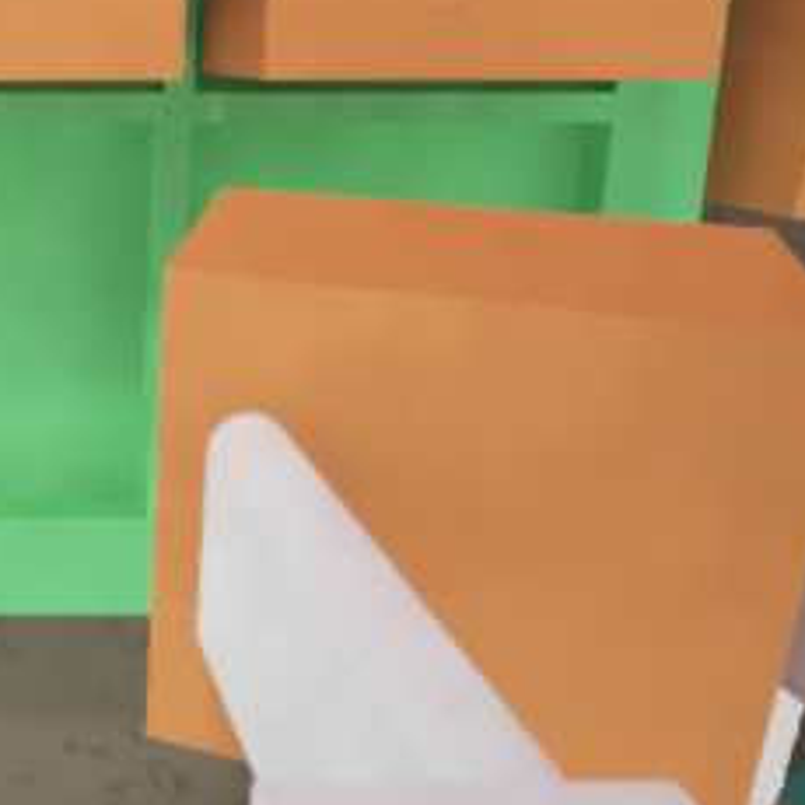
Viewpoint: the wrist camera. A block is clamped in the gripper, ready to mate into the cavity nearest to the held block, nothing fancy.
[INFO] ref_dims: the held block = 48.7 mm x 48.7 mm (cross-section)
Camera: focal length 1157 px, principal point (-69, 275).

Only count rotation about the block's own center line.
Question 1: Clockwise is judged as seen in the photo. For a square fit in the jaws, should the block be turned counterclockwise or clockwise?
clockwise
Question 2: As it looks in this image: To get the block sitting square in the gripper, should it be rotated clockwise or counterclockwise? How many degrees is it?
1.6 degrees clockwise
